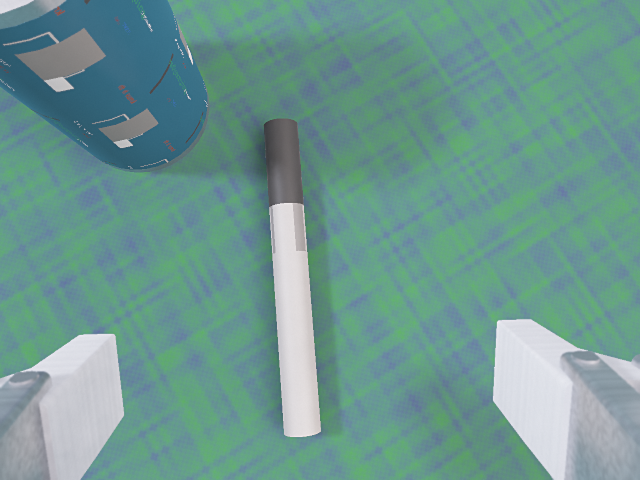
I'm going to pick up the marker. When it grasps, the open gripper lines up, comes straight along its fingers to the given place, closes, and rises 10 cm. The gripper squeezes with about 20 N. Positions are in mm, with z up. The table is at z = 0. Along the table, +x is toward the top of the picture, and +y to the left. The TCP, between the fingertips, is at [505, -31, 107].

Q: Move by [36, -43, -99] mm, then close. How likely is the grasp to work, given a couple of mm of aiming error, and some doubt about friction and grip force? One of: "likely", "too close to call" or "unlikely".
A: unlikely

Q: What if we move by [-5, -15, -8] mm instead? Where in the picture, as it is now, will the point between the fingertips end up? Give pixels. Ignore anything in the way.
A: [367, 383]

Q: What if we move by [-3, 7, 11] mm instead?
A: [277, 390]

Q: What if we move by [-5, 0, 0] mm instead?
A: [309, 392]

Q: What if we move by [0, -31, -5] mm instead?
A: [431, 366]

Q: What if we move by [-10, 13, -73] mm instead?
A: [274, 375]

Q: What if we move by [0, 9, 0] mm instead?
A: [273, 369]
